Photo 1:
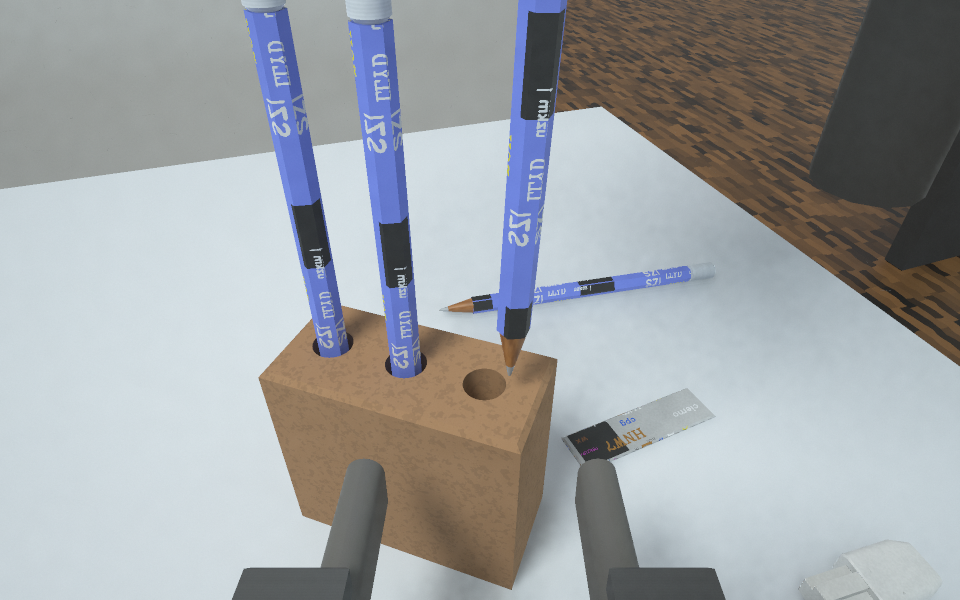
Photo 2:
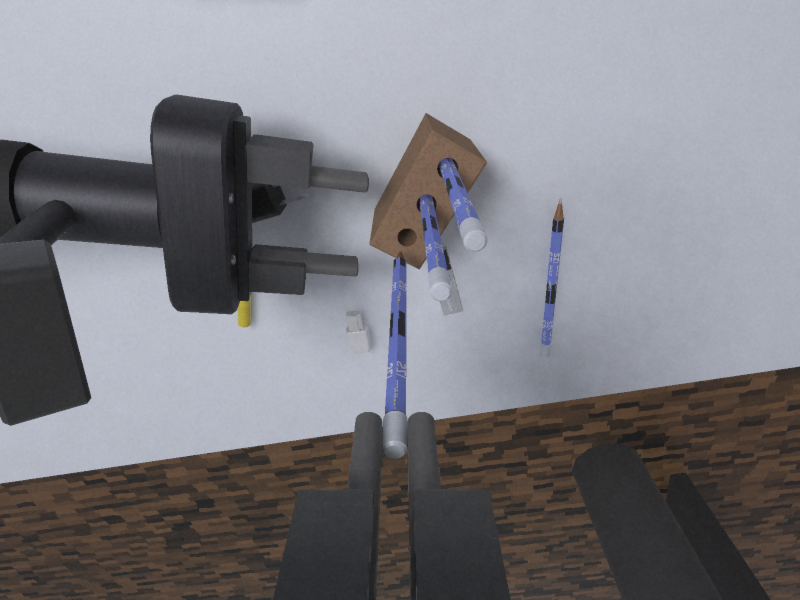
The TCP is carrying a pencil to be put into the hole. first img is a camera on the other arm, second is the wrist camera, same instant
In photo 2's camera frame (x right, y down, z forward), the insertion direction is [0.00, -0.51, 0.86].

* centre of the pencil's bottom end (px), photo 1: (509, 374)
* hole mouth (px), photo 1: (484, 384)
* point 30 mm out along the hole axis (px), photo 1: (485, 293)
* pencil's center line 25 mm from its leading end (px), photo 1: (516, 296)
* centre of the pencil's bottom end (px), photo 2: (400, 251)
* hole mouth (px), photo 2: (407, 237)
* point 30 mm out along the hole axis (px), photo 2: (407, 259)
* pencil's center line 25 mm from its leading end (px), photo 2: (399, 271)
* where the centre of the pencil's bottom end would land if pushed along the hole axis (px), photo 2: (400, 246)
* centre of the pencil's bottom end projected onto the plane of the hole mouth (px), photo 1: (508, 392)
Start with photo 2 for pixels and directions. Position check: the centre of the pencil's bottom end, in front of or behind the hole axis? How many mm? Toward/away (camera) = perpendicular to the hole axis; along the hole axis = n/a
behind, 6 mm
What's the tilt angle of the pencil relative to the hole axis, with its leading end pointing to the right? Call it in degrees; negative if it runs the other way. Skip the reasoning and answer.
+0.8
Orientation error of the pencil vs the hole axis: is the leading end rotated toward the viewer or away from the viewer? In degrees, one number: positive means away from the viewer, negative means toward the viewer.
-1.7
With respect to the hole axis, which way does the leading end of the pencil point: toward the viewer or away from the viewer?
toward
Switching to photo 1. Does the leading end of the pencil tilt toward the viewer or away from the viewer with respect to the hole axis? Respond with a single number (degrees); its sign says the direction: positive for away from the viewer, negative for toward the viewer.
+0.5
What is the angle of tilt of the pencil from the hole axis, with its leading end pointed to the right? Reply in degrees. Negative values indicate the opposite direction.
-1.8
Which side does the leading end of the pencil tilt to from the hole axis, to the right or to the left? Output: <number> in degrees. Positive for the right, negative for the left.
-1.8
